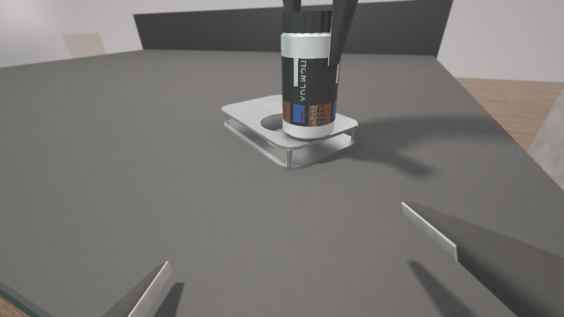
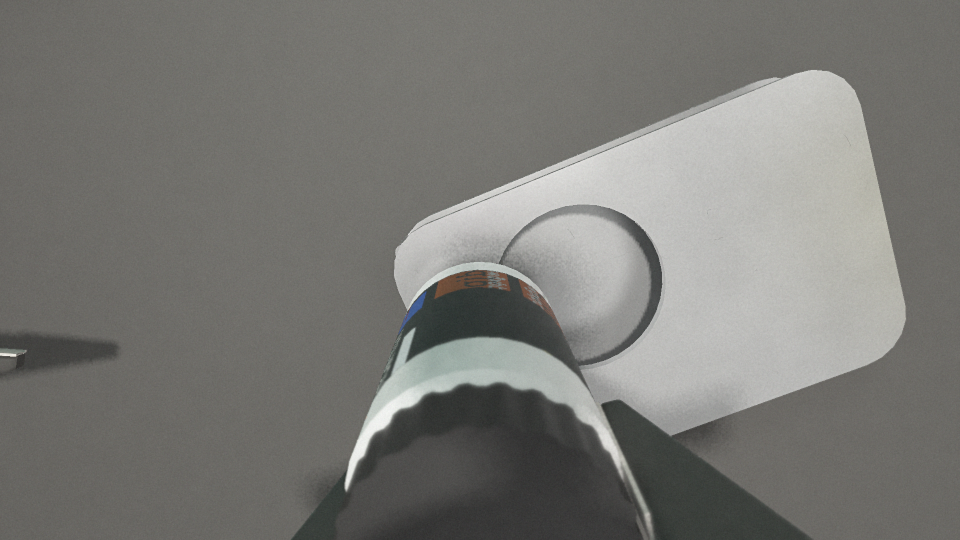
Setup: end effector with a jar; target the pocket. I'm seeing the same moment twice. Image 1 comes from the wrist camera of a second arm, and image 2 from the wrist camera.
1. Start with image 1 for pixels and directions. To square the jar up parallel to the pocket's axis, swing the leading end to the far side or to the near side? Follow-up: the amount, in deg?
0°
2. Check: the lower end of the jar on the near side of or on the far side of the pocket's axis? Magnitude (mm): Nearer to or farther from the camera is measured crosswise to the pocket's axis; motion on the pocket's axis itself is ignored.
24.4 mm to the near side
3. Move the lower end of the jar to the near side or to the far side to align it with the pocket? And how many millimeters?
24.4 mm to the far side
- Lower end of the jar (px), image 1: [308, 129]
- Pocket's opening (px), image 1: [286, 121]
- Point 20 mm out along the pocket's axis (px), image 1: [285, 101]
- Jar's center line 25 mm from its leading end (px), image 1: [309, 100]
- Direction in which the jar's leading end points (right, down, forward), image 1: [0.02, 0.86, 0.51]
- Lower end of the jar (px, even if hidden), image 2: [479, 334]
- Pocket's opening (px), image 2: [579, 290]
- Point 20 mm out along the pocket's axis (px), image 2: [594, 311]
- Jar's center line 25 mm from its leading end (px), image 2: [480, 370]
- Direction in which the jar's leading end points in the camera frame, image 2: [-0.01, -0.24, 0.97]
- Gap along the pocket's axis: 2.7 mm
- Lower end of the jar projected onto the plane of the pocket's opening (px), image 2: [479, 331]
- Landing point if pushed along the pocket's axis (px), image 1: [308, 131]
